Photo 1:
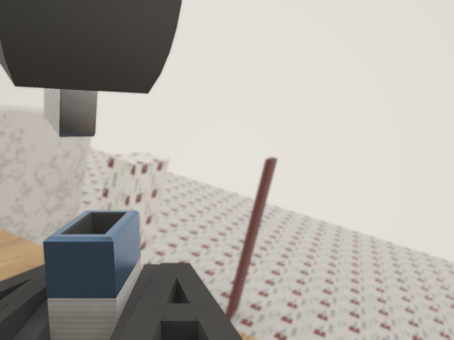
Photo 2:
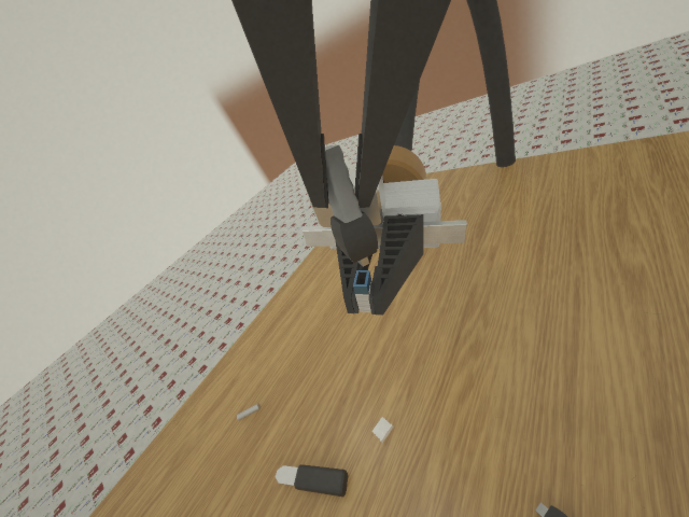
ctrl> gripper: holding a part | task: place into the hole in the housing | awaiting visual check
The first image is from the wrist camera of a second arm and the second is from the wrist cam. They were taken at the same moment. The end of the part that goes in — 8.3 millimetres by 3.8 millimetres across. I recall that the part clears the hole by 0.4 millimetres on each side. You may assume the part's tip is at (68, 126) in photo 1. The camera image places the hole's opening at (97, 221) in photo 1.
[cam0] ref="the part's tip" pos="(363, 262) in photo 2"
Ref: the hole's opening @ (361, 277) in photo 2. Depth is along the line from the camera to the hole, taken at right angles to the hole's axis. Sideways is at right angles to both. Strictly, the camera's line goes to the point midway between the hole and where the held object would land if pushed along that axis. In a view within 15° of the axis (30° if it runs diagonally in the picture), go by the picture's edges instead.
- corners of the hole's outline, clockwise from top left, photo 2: (358, 271), (366, 272), (364, 283), (356, 283)
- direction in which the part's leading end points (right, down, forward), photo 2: [0.32, 0.84, 0.44]
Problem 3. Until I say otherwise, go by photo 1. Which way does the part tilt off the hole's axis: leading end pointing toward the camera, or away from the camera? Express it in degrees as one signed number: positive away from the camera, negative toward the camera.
15
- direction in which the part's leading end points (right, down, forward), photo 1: [-0.17, 0.92, 0.35]
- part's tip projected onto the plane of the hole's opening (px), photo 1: (74, 222)
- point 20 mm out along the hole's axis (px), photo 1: (87, 55)
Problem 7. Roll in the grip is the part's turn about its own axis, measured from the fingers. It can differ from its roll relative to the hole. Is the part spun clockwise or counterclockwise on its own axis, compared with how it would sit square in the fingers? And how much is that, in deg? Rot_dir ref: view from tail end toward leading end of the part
counterclockwise, 19°
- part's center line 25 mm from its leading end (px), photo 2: (348, 219)
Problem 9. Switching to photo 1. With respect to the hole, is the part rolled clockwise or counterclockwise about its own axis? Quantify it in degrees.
counterclockwise, 36°
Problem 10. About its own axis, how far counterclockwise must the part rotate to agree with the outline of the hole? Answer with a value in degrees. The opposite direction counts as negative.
-36
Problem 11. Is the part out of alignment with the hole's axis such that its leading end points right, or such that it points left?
left
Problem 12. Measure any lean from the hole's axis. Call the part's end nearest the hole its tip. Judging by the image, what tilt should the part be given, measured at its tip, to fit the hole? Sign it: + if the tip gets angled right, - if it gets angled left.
5°
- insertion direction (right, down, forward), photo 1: [0.00, 0.99, 0.15]
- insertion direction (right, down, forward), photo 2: [0.21, 0.73, 0.65]
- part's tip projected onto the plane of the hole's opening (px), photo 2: (366, 277)
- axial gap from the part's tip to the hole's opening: 0.0118 m
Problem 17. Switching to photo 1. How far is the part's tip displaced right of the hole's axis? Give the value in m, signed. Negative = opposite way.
-0.0026
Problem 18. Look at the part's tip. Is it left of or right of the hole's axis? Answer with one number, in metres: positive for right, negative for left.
-0.0026
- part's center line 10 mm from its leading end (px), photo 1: (70, 38)
